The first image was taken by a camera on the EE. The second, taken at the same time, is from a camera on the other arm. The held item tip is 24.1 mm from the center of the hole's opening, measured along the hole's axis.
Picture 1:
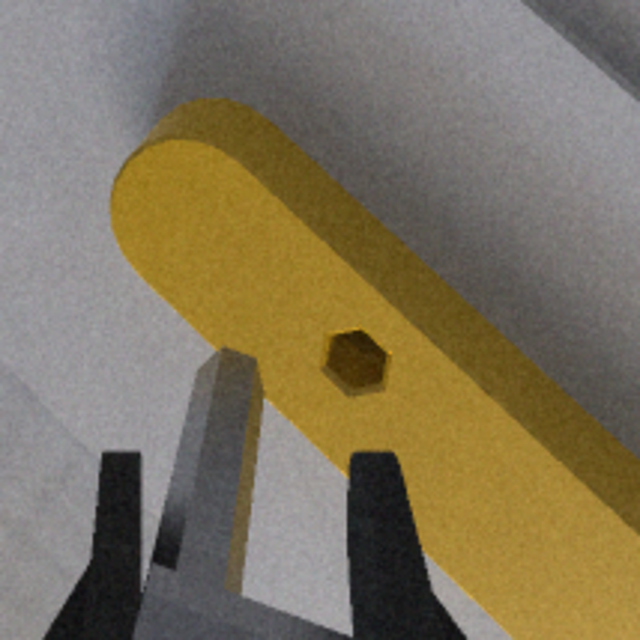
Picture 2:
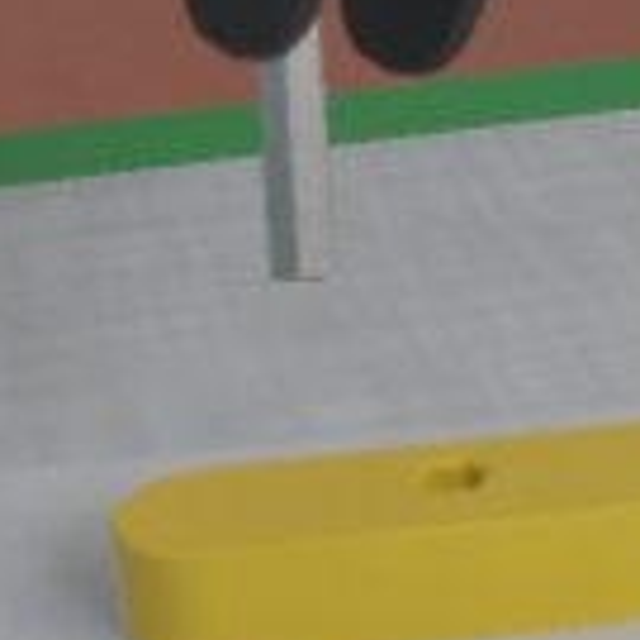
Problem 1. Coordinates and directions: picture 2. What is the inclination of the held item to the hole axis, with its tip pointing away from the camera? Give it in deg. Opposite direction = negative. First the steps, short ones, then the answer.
If it were straight, the held item would be seen about 70° from end-on
It's seen about 83° from end-on
Its back end leans 83 - 70 = 13° away from the camera, so its tip points toward the camera
Answer: -13
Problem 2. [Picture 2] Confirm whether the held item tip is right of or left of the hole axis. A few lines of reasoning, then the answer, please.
Tip at (303, 279), hole at (449, 475)
Gap along the axis ≈ 24.1 mm
Pushed straight in, it lands at (326, 481)
Its miss has a component of 123.0 px left
Scale that way ≈ 8.95 px/mm
Offset = 123.0 / 8.95 = 13.7 mm
Answer: left
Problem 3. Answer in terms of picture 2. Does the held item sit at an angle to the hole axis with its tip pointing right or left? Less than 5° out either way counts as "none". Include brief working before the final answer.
Tip at (303, 279)
20 mm back along its center line: (291, 89)
If it were straight, that would be at (282, 97)
The difference has a component of 8.7 px right
At about 9.6 px/mm, that's 8.7 / 9.6 = 0.9 mm
Its back end leans asin(0.9 / 20) = 3° that way, so its tip points left
Answer: none
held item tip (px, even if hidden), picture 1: (231, 379)
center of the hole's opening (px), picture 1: (355, 362)
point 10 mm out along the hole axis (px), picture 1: (340, 407)
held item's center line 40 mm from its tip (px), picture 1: (192, 596)
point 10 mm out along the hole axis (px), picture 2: (442, 392)
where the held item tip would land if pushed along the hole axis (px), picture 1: (281, 274)
